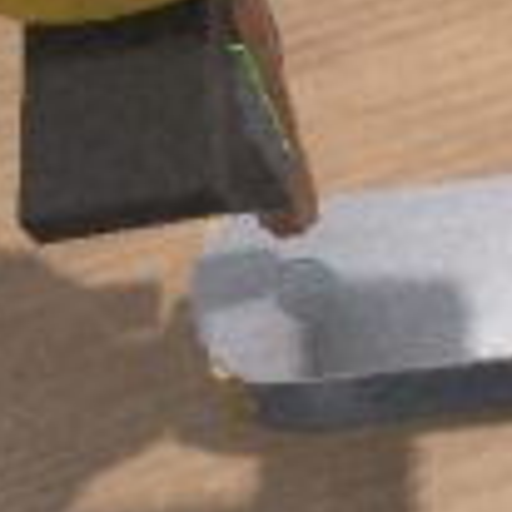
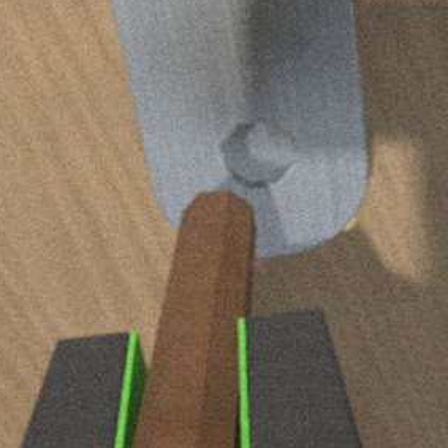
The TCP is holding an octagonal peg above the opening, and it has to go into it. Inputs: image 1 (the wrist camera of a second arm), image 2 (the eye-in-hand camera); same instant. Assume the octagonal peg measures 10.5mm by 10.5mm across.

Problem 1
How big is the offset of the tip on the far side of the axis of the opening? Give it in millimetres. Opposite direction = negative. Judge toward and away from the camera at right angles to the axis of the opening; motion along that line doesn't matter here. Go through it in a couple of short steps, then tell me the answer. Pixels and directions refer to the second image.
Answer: The second image: tip at (219,220), opening at (258,155)
The first image: tip at (289,211), opening at (303,288)
Let g be the gap along the axis, d the offset away from the second image's camera, and s the offset to the right in the second image
s ≈ -5.7 mm
In the second image it looks 9.7 mm out along the axis: 0.46 g + 0.89 d + 0.04 s = 9.7
In the first image it looks 0.6 mm across the axis (right is positive): -0.94 d - 0.33 s = 0.6
Solving: g = 18.9 mm, d = 1.4 mm
Answer: 1.4
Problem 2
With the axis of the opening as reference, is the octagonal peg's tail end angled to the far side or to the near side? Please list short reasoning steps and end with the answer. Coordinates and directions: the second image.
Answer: If it were straight, the octagonal peg would be seen about 32° from end-on
It's seen about 35° from end-on
Its tail end leans 35 - 32 = 3° to the far side, so its tip points to the near side
Answer: Far side
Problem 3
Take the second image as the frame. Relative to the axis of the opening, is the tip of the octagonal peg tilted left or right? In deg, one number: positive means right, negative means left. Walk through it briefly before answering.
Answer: Tip at (219,220)
30 mm back along its center line: (198,372)
If it were straight, that would be at (206,362)
The difference has a component of 7.5 px left
At about 8.73 px/mm, that's 7.5 / 8.73 = 0.9 mm
Its tail end leans asin(0.9 / 30) = 2° that way, so its tip points right
Answer: 2
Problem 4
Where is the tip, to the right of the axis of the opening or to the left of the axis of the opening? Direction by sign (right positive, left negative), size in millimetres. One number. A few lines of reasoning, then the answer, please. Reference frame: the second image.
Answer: Tip at (219,220), opening at (258,155)
Gap along the axis ≈ 19.1 mm
Pushed straight in, it lands at (225,160)
Its miss has a component of 33.1 px left
Scale that way ≈ 5.85 px/mm
Offset = 33.1 / 5.85 = 5.7 mm
Answer: -5.7
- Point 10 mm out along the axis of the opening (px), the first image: (297,263)
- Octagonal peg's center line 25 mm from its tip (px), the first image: (263,130)
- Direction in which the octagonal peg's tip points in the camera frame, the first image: [0.06, 0.51, 0.86]
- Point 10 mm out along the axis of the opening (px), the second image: (258,184)
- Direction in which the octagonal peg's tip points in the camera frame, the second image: [0.08, -0.44, 0.90]
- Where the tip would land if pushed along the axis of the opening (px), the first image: (300,260)
